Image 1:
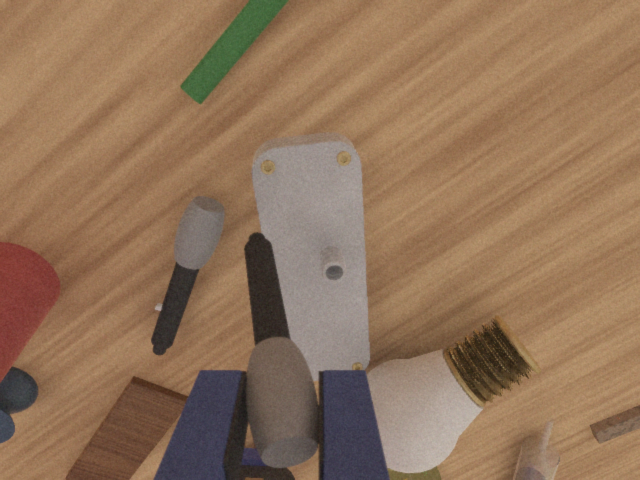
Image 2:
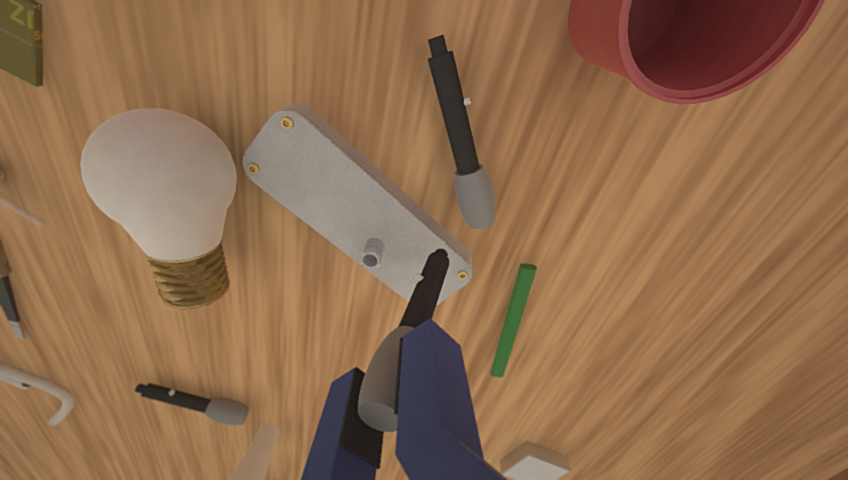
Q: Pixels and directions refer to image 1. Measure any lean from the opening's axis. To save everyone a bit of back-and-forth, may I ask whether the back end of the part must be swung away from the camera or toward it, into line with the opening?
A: Toward
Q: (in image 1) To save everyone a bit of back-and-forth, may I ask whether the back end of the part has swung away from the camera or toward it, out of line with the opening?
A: Away
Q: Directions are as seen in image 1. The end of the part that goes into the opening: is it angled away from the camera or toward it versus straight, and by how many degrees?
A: Toward the camera, 7.5°
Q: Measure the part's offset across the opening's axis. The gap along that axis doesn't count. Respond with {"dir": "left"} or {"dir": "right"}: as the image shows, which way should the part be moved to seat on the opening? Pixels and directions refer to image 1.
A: {"dir": "right"}
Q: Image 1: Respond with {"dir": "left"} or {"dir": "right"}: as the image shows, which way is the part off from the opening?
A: {"dir": "left"}
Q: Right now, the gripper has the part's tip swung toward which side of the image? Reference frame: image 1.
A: Left
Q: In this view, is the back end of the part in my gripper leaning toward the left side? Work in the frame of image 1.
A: No
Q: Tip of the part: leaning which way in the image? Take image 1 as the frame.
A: Left
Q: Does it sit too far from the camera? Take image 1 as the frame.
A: No.
